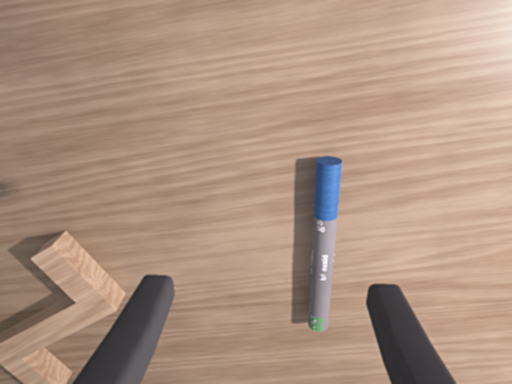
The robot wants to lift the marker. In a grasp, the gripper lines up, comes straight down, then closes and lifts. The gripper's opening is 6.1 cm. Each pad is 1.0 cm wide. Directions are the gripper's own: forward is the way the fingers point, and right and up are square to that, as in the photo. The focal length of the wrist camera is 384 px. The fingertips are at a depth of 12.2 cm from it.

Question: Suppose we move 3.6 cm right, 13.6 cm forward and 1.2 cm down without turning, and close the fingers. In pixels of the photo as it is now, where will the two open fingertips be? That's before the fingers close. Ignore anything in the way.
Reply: [281, 166] and [377, 168]

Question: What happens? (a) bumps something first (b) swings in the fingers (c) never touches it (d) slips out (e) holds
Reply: e

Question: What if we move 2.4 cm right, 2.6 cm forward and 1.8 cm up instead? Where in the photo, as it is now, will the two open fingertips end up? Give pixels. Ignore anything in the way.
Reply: [254, 202] and [427, 208]

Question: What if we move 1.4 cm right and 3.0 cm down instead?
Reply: [220, 357] and [395, 365]

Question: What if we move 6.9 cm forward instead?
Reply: [208, 192] and [336, 196]

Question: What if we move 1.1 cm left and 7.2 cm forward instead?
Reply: [187, 189] and [313, 193]
